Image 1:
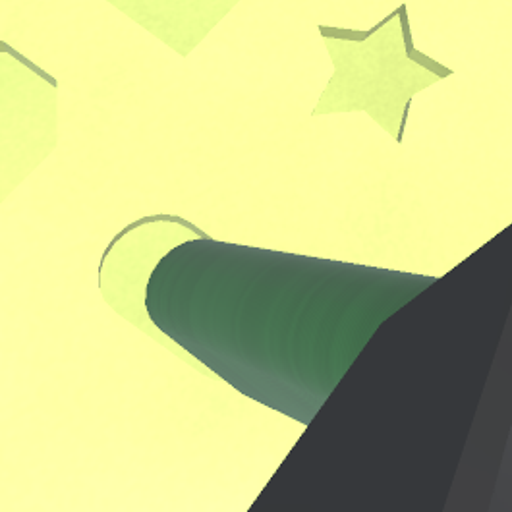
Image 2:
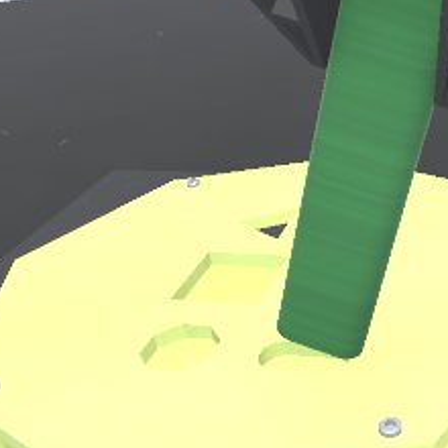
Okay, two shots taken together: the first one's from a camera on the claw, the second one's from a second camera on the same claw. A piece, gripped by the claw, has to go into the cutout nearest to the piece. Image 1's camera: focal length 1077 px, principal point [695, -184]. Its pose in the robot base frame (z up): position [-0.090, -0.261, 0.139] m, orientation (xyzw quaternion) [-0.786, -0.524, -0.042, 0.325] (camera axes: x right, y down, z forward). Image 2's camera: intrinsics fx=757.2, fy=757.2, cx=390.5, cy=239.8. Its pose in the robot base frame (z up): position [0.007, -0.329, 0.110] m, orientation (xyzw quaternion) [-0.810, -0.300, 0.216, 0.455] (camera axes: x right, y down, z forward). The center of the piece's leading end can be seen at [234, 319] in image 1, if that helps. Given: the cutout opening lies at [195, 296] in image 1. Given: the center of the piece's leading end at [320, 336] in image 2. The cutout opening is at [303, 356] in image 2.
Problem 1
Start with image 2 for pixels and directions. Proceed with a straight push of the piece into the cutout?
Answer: No. Tilt the piece's tail end 16° left and 8° away from the camera, pivoting on its tip. Shift the piece 4.2 mm left and 2.1 mm away from the camera. Then push it straight in.
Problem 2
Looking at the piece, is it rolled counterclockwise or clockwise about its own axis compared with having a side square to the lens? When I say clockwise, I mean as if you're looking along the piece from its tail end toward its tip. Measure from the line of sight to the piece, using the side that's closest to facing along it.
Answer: clockwise
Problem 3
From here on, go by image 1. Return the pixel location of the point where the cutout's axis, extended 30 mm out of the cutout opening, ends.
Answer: [211, 252]
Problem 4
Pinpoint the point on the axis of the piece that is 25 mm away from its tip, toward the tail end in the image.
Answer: [330, 351]
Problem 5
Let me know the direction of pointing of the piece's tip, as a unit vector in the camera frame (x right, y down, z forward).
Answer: [-0.63, 0.24, 0.74]
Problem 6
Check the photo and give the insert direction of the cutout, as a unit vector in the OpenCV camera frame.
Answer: [-0.41, 0.47, 0.79]
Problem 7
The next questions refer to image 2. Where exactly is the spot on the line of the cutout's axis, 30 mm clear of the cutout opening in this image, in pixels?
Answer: [283, 237]
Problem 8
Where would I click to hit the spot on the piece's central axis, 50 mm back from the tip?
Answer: [370, 128]
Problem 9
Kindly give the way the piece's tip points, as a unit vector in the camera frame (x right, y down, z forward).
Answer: [-0.23, 0.80, 0.55]
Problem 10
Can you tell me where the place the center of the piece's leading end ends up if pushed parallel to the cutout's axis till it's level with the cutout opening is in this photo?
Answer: [323, 359]
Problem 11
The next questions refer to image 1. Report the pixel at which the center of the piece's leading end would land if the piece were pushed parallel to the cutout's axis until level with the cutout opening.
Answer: [230, 325]
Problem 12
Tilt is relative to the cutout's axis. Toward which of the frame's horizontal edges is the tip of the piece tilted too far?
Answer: Toward the top edge
